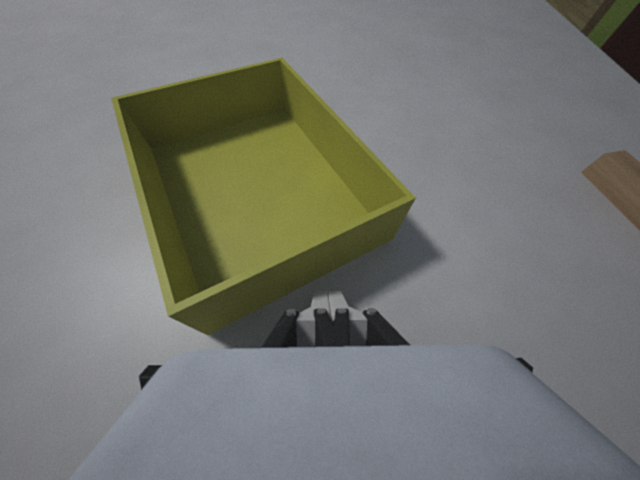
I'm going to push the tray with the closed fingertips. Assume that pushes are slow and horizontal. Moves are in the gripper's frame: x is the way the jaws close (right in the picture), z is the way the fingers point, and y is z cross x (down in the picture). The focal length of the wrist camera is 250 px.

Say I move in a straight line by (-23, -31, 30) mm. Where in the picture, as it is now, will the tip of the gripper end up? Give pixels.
(292, 243)

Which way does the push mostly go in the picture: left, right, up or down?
up

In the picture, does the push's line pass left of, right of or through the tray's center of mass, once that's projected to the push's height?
Through it

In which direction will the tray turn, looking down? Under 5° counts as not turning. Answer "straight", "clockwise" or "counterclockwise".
straight

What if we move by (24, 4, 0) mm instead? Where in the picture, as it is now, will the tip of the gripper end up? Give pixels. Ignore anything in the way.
(365, 308)

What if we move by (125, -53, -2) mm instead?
(541, 219)

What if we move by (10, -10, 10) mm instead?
(342, 282)

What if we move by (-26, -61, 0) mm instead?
(283, 205)

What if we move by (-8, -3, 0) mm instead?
(314, 299)

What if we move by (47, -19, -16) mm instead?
(415, 284)
